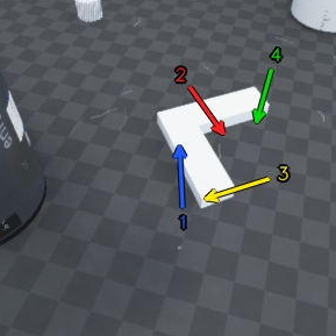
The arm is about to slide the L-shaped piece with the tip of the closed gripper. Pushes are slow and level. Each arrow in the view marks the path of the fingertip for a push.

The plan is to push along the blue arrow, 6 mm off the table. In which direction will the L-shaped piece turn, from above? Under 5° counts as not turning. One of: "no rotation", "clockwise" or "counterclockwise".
no rotation
